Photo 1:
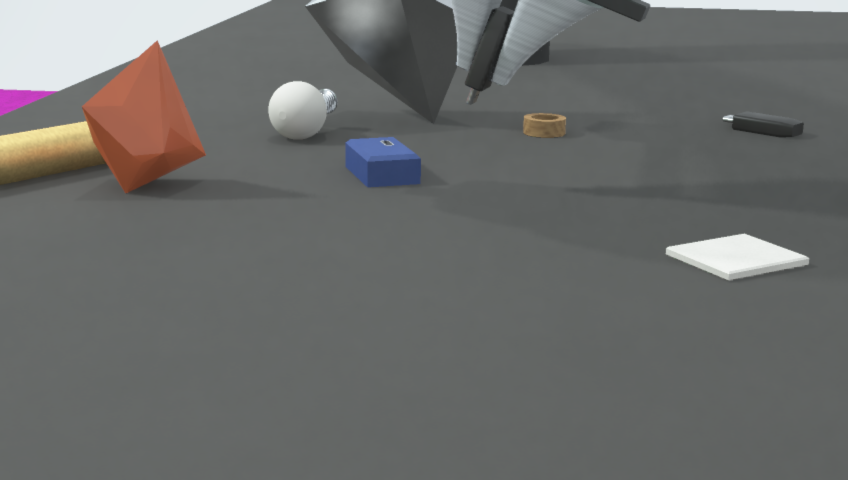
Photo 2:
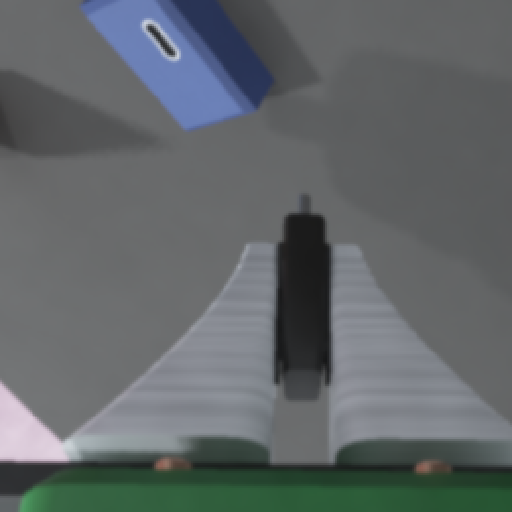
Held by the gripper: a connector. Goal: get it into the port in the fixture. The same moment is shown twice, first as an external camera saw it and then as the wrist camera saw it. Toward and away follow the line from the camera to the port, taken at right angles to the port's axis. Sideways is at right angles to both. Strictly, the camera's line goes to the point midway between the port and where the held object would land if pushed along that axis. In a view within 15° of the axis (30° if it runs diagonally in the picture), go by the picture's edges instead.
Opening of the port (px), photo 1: (387, 143)
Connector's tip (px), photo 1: (470, 102)
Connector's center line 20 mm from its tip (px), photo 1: (489, 54)
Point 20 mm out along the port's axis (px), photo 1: (387, 94)
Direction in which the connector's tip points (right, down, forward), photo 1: [-0.33, 0.87, 0.36]
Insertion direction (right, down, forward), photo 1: [-0.02, 0.96, 0.30]
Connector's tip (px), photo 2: (303, 206)
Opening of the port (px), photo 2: (161, 40)
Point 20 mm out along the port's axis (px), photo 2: (115, 108)
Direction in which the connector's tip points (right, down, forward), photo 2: [0.00, -0.84, 0.54]
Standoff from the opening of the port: 21.4 mm
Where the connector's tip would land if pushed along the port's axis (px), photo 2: (339, 129)
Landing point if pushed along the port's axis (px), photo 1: (469, 156)
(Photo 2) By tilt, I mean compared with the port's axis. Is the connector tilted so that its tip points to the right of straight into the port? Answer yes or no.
no
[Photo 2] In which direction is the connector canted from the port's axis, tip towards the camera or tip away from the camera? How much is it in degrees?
9° away
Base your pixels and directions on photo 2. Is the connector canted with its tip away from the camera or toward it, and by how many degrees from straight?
Tip away from the camera, 9°
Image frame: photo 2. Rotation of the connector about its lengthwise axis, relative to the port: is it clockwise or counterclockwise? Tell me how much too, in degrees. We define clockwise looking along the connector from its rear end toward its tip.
36° clockwise
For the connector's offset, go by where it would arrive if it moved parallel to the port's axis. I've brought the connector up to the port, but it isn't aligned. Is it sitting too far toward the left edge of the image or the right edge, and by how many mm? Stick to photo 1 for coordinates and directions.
The right edge, 32.9 mm
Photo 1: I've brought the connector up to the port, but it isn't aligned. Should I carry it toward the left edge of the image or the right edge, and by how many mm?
The left edge, 32.9 mm
